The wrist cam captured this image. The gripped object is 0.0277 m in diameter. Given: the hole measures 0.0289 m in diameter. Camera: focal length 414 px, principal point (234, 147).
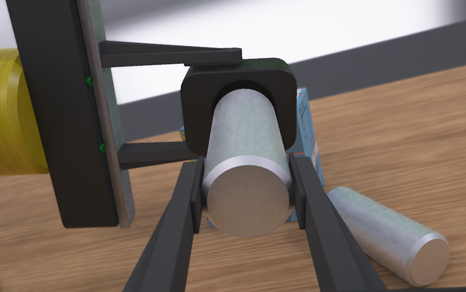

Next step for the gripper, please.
It's lined up and straight, so guide it straight in.
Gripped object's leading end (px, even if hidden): (244, 117)
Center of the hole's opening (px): (244, 113)
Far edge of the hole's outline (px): (245, 141)
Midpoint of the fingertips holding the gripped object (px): (246, 169)
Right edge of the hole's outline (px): (275, 111)
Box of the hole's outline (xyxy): [213, 82, 275, 141]
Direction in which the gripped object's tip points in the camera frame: [0.01, -0.40, 0.92]
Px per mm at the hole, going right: 2.2
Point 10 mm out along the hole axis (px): (244, 120)
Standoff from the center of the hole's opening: 6 mm
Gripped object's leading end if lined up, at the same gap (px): (244, 117)
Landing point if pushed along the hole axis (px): (244, 113)
